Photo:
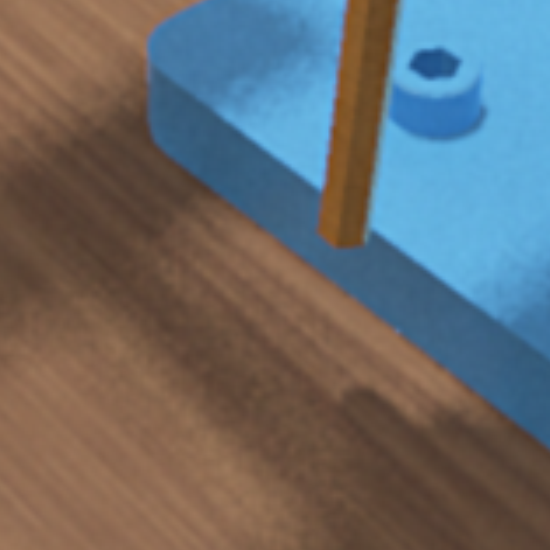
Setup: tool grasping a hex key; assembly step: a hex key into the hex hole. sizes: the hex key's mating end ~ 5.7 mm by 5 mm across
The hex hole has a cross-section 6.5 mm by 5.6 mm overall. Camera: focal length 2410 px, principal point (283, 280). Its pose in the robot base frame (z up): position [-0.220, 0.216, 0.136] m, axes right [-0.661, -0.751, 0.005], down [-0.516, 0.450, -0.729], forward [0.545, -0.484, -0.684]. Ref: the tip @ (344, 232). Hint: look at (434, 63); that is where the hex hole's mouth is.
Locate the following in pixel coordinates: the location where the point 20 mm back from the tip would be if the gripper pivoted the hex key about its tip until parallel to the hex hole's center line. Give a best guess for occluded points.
(348, 79)

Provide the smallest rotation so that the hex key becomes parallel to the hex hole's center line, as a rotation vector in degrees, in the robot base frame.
[0, 6, 0]

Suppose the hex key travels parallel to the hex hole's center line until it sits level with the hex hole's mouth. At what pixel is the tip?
(343, 252)

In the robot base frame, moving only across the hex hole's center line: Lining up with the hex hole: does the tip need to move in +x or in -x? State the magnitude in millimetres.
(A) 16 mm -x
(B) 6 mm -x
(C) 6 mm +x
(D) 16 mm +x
D

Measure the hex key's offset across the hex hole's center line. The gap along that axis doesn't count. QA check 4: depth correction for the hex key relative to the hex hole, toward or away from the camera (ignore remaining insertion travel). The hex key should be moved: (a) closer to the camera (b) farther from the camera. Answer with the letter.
b

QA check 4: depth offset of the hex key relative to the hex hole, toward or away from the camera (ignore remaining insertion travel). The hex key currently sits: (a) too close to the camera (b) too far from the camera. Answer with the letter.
a

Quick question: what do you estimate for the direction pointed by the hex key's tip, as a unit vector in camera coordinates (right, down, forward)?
[-0.07, 0.68, 0.73]

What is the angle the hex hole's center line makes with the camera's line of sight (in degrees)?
52

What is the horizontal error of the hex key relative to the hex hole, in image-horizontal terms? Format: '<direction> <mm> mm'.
left 9 mm

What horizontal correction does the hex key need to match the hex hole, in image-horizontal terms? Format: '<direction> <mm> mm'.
right 9 mm

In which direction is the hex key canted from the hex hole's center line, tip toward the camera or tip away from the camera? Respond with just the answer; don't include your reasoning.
away

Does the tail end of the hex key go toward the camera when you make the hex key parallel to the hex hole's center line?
no

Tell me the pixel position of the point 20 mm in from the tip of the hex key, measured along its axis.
(363, 88)

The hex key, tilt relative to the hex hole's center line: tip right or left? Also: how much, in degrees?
4° left

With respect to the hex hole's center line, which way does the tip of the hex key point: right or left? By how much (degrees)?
4° left

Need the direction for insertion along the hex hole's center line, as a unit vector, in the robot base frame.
[0.00, 0.00, -1.00]

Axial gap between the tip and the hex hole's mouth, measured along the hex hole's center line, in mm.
3 mm
